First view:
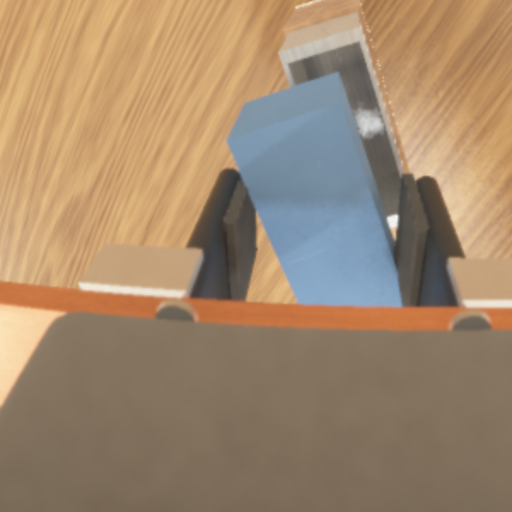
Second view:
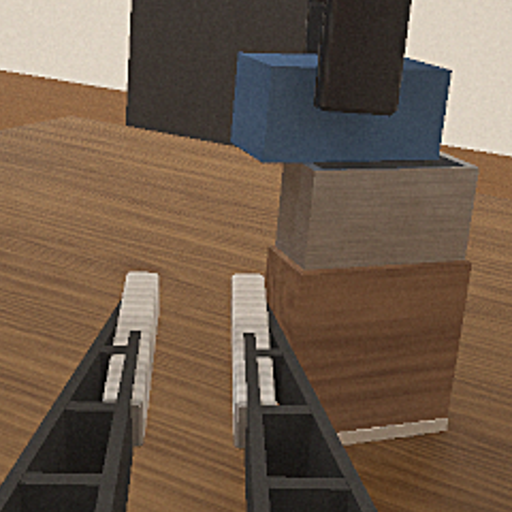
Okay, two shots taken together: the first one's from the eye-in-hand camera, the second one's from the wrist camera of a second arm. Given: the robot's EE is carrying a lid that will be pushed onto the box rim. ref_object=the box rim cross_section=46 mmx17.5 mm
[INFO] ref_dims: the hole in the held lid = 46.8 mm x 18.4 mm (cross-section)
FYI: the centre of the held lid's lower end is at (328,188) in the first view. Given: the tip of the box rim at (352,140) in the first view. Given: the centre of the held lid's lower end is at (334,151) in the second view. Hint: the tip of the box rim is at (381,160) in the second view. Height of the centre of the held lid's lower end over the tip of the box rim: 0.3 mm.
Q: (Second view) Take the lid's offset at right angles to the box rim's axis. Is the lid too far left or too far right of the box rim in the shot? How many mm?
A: Left, 12 mm
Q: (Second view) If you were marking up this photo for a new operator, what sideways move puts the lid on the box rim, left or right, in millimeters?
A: Right, 12 mm
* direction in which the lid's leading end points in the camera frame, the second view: [-0.08, 0.96, 0.28]
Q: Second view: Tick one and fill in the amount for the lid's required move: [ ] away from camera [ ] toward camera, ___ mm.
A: Toward camera, 3 mm
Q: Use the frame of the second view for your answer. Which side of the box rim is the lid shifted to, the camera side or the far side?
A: The far side, 3 mm.
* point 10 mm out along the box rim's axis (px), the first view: (353,158)
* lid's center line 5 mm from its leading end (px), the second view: (336,132)
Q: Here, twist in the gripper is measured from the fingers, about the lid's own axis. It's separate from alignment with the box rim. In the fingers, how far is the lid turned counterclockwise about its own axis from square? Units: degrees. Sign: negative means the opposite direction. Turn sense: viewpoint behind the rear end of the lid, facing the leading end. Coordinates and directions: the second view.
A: 21
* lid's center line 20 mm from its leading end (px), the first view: (328,233)
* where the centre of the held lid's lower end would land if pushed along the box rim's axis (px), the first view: (328,188)
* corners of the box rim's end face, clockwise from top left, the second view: (284,153), (439,151), (479,167), (314,170)
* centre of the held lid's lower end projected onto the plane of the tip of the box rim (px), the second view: (334,152)
